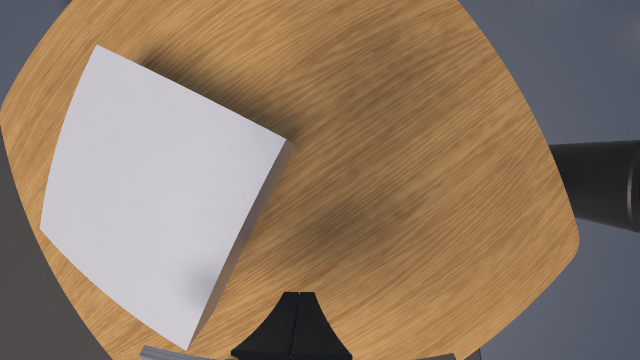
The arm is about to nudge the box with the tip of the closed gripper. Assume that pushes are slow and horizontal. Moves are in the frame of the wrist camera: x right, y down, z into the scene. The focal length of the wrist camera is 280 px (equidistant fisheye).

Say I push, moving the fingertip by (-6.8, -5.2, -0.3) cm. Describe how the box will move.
It slides, and turns counterclockwise by about 10° (seen from above).
